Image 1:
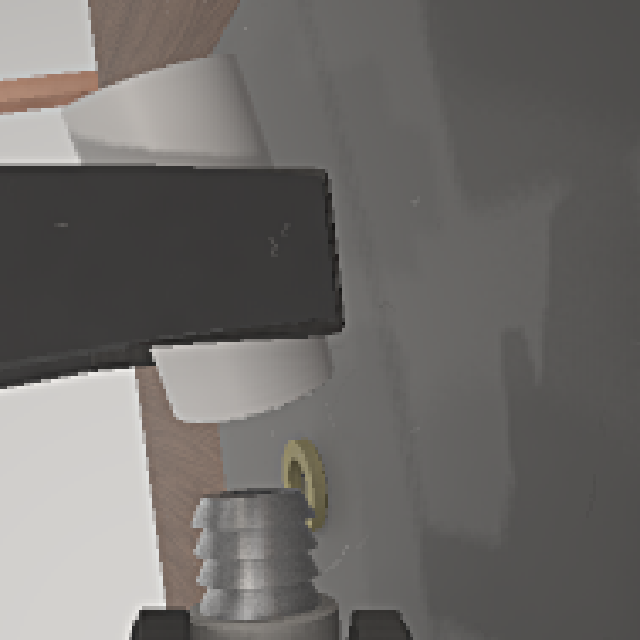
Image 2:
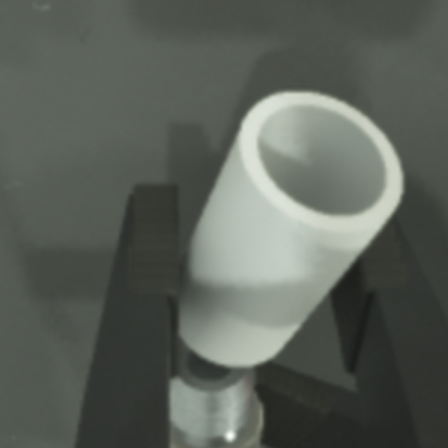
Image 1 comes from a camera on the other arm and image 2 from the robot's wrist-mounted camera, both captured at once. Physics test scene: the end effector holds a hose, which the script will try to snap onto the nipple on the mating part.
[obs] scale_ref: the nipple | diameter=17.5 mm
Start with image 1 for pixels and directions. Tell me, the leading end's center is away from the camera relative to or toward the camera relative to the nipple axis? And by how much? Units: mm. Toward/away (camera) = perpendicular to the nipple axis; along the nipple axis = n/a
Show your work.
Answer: Image 1: leading end at (254, 389), nipple at (251, 492)
Image 2: leading end at (231, 307), nipple at (210, 362)
Let g be the gap along the axis, d the offset away from image 1's camera, and s the offset to the right in image 1
s ≈ 1.6 mm
In image 1 it looks 13.8 mm out along the axis: 1.0 g + 0.09 d = 13.8
In image 2 it looks 3.3 mm across the axis (right is positive): -0.97 d + 0.23 s = 3.3
Solving: g = 14.1 mm, d = -3.0 mm
=> toward, 3.0 mm
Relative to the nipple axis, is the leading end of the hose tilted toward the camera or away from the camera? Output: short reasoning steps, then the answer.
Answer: If it were straight, the hose would be seen about 91° from end-on
It's seen about 74° from end-on
Its tail end leans 91 - 74 = 17° toward the camera, so its leading end points away from the camera
=> away
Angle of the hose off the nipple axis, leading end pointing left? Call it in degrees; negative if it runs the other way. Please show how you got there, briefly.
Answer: Leading end at (254, 389)
30 mm back along its center line: (181, 175)
If it were straight, that would be at (231, 174)
The difference has a component of 48.4 px left
At about 7.84 px/mm, that's 48.4 / 7.84 = 6.2 mm
Its tail end leans asin(6.2 / 30) = 12° that way, so its leading end points right
=> -12
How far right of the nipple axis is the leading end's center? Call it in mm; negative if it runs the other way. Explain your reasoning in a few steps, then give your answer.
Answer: Leading end at (254, 389), nipple at (251, 492)
Gap along the axis ≈ 14.1 mm
Pushed straight on, it lands at (263, 493)
Its miss has a component of 12.0 px right
Scale that way ≈ 7.33 px/mm
Offset = 12.0 / 7.33 = 1.6 mm
=> 1.6
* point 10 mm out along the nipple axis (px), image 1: (244, 420)
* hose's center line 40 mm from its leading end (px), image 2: (315, 171)
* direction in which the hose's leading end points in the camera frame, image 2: [-0.22, 0.52, 0.83]
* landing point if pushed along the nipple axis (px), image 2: (228, 359)
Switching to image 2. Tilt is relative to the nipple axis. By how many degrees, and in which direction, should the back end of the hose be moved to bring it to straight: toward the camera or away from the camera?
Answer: 16°, away from the camera
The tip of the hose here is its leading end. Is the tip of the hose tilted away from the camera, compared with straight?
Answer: Yes
